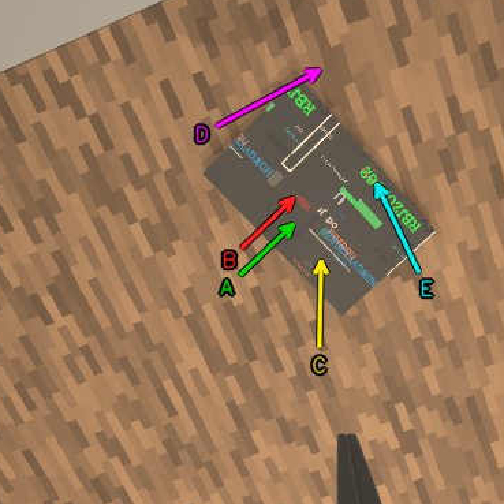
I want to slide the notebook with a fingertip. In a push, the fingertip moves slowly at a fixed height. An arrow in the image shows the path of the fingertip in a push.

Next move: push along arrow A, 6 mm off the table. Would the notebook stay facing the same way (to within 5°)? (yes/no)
yes
